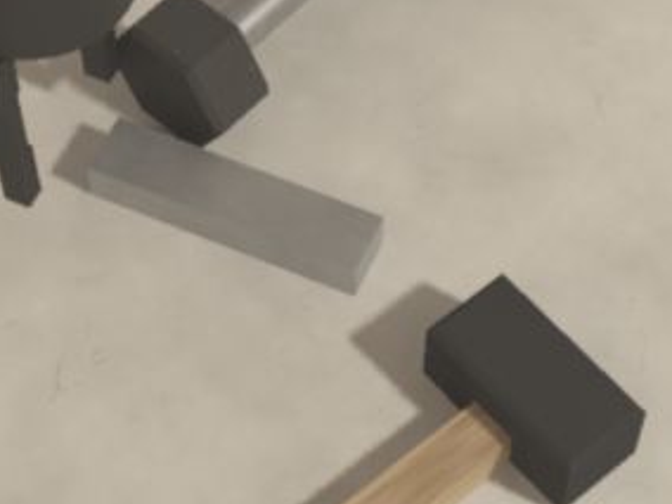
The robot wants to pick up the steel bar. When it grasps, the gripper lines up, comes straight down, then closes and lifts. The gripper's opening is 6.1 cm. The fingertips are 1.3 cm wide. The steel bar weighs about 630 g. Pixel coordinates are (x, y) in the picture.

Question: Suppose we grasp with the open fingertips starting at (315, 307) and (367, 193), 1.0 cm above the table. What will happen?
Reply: It swings in the fingers, since they grip too far from its center of mass.
